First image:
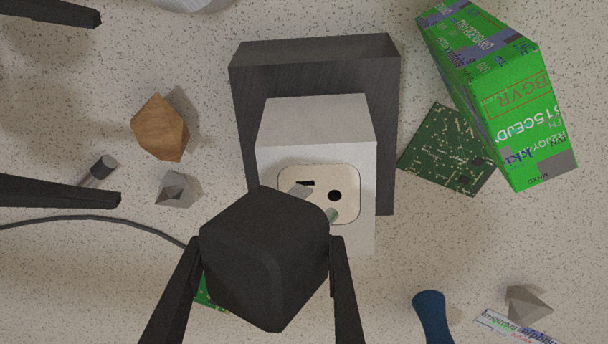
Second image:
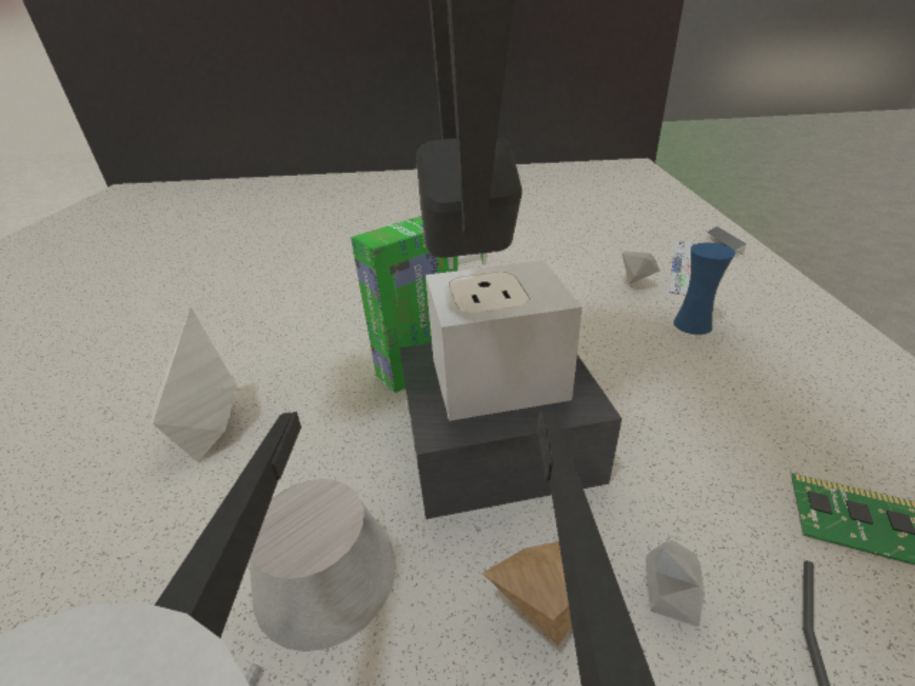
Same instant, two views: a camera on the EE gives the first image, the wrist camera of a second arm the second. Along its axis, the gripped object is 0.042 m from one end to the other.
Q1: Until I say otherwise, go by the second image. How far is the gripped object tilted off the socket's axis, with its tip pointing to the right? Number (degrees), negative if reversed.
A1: -4.0
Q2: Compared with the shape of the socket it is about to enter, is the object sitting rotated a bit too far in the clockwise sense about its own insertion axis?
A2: Yes
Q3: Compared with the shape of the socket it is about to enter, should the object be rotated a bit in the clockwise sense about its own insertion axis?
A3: No
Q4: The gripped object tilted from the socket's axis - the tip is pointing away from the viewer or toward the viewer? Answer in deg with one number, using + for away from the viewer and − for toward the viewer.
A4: 31.8
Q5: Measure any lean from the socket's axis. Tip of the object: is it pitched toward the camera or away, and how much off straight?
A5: Away, 31.8°
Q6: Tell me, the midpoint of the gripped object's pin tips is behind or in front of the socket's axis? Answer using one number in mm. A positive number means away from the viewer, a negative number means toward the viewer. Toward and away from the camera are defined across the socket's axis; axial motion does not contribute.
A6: -1.9
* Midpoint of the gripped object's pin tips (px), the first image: x=318, y=207
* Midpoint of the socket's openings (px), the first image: x=319, y=196
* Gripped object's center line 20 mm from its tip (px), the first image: x=284, y=239
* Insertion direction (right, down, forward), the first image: [0.02, -0.53, 0.85]
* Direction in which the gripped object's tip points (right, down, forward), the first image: [0.55, -0.44, 0.71]
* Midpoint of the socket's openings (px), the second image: x=487, y=290
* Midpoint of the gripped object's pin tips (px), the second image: x=464, y=249
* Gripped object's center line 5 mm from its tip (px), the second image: x=464, y=241
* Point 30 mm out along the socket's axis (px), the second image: x=486, y=220
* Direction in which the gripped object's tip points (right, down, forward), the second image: [-0.02, 0.41, 0.91]
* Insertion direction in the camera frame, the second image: [0.05, 0.83, 0.56]
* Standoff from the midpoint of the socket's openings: 19.4 mm
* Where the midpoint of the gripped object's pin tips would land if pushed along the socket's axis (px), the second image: x=466, y=293
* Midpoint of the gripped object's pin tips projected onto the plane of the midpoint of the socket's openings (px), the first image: x=318, y=176
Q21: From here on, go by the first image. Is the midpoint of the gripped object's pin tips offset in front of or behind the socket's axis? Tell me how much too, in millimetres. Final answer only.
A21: 9.0 mm in front
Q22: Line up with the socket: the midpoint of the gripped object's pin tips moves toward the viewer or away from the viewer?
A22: Away
